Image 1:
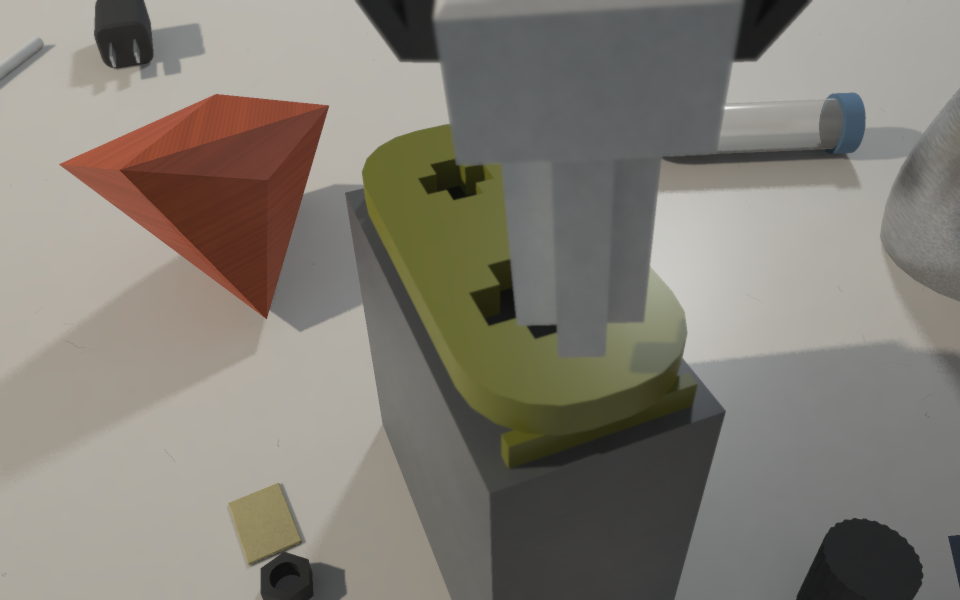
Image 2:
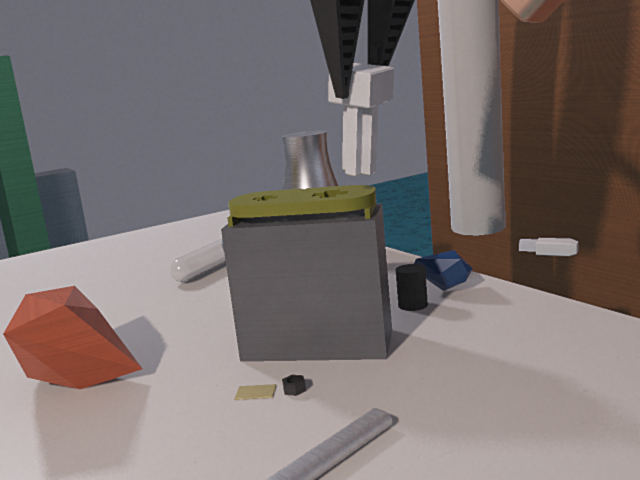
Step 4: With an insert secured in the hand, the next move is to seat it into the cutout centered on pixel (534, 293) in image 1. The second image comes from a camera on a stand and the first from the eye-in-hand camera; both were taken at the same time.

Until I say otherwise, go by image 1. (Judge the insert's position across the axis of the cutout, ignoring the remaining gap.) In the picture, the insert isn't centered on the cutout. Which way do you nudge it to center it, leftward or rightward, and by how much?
Leftward, 8 mm

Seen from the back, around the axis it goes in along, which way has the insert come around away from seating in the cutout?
Clockwise

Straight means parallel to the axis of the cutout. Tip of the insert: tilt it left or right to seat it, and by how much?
Left by 3°

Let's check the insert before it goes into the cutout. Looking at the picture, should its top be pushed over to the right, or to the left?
Right

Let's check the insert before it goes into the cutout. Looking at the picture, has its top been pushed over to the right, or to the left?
Left

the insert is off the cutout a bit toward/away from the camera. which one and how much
toward, 18 mm

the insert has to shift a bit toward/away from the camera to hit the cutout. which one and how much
away, 18 mm

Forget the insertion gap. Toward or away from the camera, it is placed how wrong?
Too much toward the camera

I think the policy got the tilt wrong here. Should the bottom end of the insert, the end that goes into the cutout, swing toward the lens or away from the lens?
toward

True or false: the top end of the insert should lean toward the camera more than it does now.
False

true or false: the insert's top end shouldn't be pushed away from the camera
false
